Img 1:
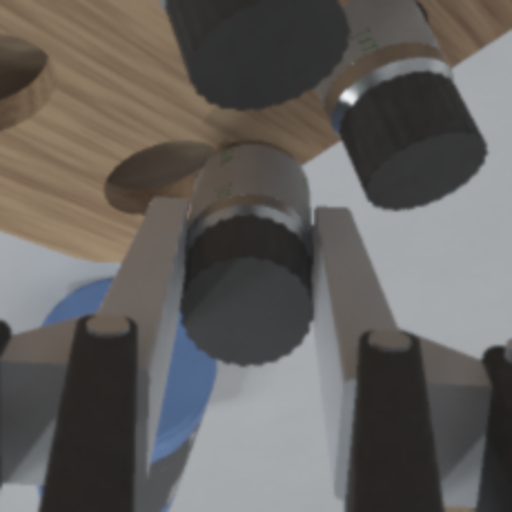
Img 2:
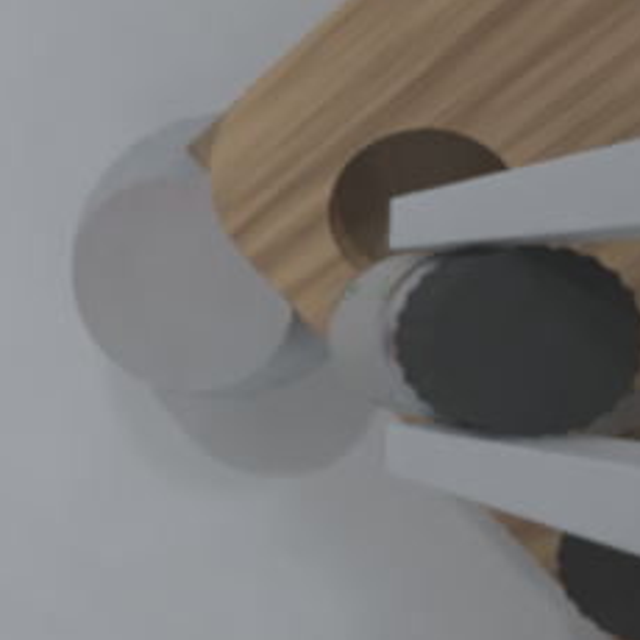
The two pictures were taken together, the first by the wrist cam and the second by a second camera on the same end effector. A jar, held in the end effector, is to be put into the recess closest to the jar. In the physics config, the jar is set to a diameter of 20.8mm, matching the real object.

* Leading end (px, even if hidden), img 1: [252, 186]
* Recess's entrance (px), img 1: [165, 179]
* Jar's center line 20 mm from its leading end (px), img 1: [249, 245]
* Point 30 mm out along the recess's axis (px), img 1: [209, 326]
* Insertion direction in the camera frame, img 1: [-0.30, -0.79, 0.54]
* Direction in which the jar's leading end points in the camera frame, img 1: [0.01, -0.45, 0.89]
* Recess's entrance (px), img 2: [421, 213]
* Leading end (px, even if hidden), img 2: [408, 333]
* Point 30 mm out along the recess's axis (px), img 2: [370, 287]
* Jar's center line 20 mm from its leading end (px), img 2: [466, 336]
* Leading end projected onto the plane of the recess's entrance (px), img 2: [415, 321]
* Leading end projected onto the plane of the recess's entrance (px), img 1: [244, 165]

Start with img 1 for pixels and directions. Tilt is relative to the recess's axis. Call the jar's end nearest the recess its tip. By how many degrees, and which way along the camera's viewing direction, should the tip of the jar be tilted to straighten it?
31° toward the camera

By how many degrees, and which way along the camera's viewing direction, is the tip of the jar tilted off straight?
31° away from the camera

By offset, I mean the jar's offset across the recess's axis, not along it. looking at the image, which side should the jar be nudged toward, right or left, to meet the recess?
left

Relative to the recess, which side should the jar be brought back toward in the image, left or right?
Left

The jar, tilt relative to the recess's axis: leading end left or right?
Right

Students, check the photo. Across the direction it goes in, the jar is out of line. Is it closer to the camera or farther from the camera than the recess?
Farther

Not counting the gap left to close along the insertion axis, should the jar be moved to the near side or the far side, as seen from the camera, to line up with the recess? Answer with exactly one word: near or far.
near

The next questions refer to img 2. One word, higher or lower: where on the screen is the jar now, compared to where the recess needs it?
lower

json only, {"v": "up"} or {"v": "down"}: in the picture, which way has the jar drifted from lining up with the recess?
{"v": "down"}
